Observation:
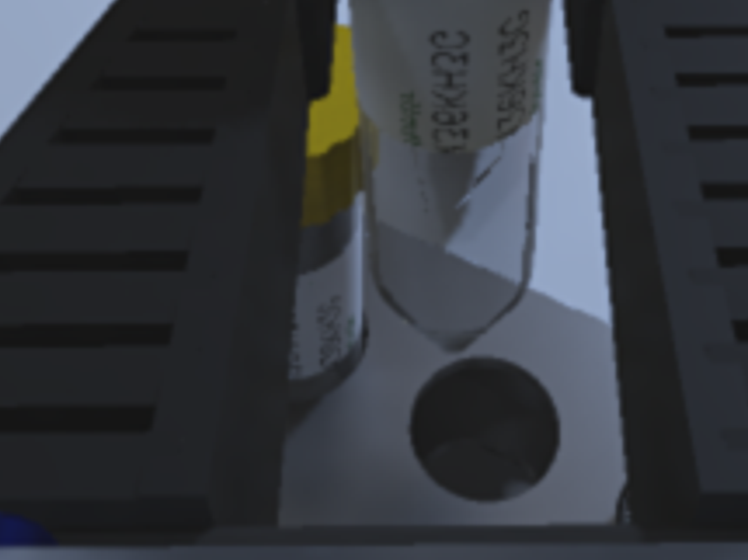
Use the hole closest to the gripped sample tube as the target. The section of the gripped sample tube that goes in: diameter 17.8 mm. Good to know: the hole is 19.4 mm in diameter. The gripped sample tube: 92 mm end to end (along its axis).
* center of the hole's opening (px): (484, 426)
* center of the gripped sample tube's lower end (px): (452, 336)
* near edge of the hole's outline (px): (478, 501)
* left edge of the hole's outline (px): (409, 417)
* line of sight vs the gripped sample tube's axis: 30°
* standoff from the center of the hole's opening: 2.1 cm
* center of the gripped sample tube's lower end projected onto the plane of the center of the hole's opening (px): (445, 424)
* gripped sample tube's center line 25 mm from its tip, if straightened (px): (462, 208)

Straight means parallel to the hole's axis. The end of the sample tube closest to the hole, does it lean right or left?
It leans right.

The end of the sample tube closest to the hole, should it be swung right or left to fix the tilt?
It should be swung left.

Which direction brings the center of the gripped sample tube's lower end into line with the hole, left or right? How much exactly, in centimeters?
0.5 cm right

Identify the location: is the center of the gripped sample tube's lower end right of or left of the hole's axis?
left

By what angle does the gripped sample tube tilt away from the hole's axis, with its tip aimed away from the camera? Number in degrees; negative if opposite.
0
